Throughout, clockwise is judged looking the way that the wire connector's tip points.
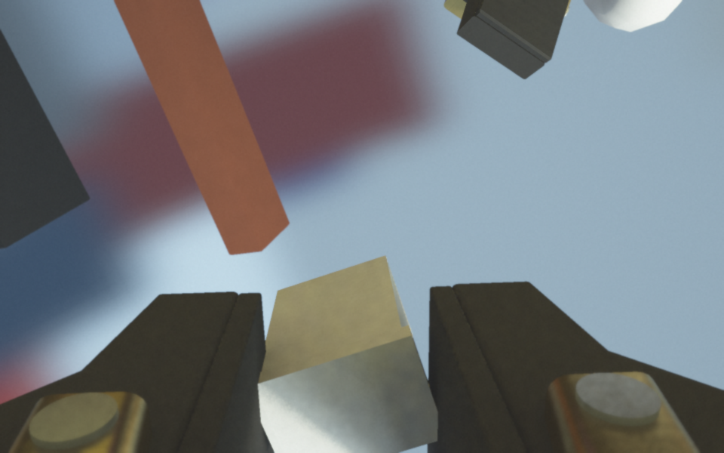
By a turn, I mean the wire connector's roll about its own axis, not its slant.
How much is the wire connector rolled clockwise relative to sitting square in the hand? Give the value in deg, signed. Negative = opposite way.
-17
